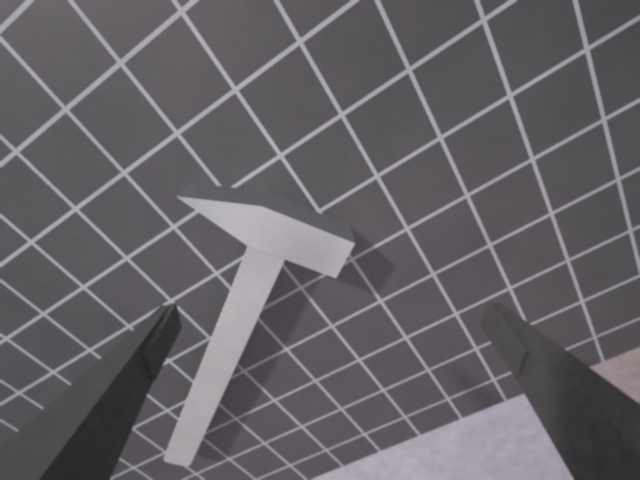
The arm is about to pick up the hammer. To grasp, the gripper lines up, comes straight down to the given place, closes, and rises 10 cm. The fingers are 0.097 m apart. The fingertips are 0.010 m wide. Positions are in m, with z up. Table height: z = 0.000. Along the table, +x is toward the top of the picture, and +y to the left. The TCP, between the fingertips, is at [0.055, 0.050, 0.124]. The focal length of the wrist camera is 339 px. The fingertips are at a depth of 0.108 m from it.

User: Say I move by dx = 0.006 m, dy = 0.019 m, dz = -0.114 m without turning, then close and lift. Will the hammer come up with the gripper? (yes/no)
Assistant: no

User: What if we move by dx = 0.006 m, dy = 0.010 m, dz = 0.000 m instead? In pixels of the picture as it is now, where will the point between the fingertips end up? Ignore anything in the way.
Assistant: [301, 298]

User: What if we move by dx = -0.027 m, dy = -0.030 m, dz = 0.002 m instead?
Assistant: [417, 379]

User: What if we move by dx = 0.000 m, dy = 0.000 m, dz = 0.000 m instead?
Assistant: [333, 314]

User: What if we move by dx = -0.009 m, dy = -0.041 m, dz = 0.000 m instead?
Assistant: [454, 334]

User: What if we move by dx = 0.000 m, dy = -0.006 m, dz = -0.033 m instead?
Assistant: [343, 262]

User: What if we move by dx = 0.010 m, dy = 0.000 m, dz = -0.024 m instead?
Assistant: [329, 252]
